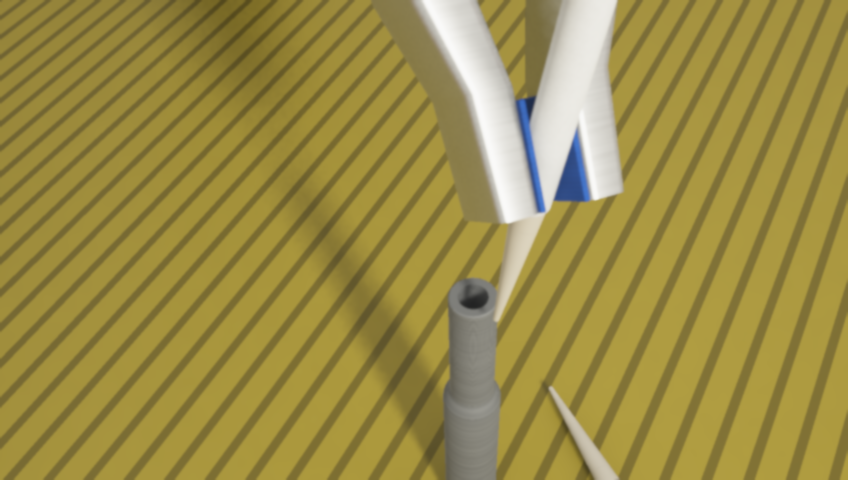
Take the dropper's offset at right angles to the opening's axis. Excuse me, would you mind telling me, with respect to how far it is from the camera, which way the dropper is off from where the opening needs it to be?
Too near the camera
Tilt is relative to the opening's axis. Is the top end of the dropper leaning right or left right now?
Right
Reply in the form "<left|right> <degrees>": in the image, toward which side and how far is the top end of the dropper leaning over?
right 8
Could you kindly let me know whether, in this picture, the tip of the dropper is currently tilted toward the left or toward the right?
The tip is tilted toward the left.
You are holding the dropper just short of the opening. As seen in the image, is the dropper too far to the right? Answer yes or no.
Yes
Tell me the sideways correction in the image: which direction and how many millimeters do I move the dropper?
Left, 6.7 mm
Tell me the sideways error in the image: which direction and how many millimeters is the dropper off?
Right, 6.7 mm
